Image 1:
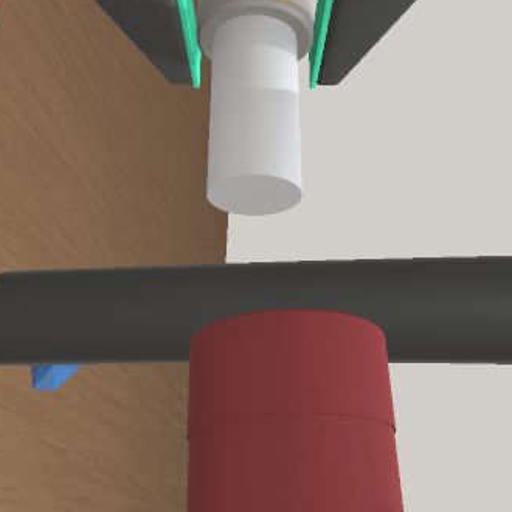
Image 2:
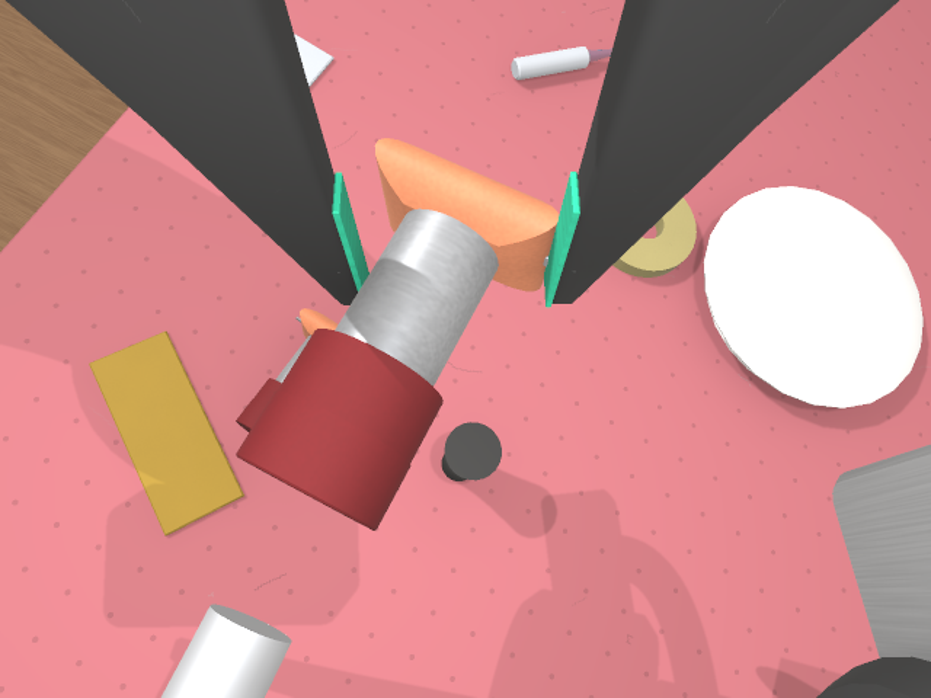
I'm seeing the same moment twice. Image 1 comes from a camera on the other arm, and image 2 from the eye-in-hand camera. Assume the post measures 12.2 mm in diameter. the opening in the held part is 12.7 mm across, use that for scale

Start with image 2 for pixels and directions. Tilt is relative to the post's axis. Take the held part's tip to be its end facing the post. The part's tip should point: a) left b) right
b

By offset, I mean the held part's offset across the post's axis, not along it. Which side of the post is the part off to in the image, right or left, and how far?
Left, 1.5 mm

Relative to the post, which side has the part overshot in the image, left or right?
Left

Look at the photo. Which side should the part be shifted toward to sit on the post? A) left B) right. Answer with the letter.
B

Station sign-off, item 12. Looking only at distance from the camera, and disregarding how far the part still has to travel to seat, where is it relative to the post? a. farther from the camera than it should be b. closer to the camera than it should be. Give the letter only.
b

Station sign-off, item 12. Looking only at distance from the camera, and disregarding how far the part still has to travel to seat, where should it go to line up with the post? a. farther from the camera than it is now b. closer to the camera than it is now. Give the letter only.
a

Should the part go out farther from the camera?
Yes

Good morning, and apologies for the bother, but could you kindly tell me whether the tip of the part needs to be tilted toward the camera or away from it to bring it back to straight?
Toward

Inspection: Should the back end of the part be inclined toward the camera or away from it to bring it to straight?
The back end should be inclined 2° away from the camera.
